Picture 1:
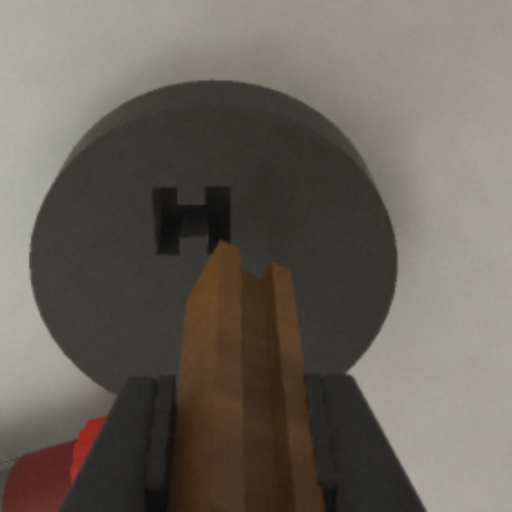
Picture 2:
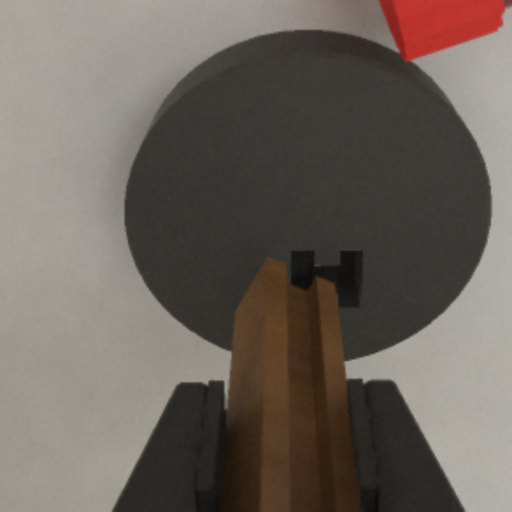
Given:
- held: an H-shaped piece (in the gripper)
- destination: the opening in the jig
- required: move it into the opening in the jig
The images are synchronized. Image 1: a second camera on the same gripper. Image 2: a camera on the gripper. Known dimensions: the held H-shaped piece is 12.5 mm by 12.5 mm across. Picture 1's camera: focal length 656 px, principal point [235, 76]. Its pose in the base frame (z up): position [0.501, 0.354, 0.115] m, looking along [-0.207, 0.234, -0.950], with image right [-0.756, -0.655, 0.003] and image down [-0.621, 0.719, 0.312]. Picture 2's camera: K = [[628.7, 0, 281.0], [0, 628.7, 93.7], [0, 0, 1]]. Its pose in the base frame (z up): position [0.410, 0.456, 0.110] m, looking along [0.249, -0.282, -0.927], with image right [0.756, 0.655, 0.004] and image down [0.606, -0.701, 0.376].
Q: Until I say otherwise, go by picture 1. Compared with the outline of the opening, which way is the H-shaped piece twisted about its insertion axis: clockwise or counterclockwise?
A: It's twisted clockwise.

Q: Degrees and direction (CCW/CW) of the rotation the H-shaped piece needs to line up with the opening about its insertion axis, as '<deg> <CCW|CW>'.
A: 27 CCW

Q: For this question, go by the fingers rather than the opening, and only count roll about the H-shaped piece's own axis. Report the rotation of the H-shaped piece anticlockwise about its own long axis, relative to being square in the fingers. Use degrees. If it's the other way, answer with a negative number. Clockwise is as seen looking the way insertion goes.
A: -27

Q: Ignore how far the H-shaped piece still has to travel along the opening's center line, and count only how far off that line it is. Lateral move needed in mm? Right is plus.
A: -8.2 mm

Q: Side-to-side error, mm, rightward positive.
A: 8.2 mm

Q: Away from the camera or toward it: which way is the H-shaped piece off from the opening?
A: away

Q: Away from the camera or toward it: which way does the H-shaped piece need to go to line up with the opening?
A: toward
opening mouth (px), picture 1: [192, 221]
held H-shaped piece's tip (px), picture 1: [238, 282]
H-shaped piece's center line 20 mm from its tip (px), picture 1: [239, 373]
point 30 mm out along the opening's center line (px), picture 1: [179, 340]
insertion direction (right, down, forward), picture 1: [0.00, -0.31, 0.95]
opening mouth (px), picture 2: [326, 280]
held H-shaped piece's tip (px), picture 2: [284, 294]
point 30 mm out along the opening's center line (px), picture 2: [341, 416]
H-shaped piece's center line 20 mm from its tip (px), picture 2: [285, 389]
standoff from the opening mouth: 10.1 mm
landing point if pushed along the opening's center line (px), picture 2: [284, 257]
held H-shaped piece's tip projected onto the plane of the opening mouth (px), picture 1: [237, 247]
